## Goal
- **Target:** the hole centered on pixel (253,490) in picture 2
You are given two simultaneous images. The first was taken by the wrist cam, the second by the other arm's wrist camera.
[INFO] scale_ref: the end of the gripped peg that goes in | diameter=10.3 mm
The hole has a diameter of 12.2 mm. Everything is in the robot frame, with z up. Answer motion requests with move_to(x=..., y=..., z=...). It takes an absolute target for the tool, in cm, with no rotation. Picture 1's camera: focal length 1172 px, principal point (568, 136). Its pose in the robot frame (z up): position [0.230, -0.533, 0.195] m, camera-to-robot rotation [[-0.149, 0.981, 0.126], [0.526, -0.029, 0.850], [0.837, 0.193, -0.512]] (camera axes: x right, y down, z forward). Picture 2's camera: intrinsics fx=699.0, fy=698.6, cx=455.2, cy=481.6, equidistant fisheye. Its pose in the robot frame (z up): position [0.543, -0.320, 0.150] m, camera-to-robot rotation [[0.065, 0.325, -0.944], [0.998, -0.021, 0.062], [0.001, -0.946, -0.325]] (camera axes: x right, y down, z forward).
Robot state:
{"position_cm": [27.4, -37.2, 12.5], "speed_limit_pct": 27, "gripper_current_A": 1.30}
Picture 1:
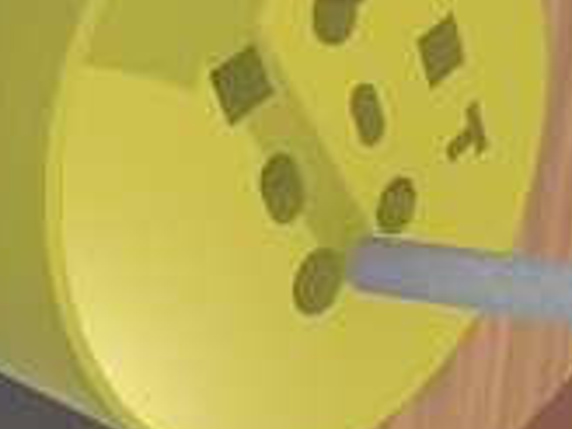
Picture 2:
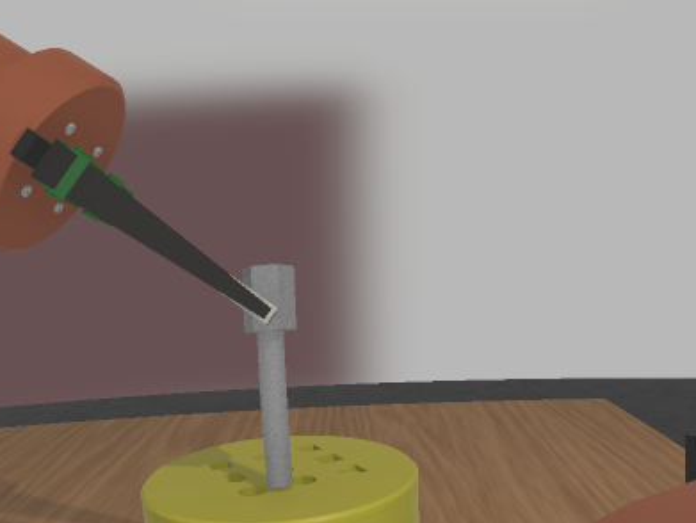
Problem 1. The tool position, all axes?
[27.4, -37.2, 12.5]
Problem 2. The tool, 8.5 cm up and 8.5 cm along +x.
move_to(x=35.9, y=-37.2, z=21.0)
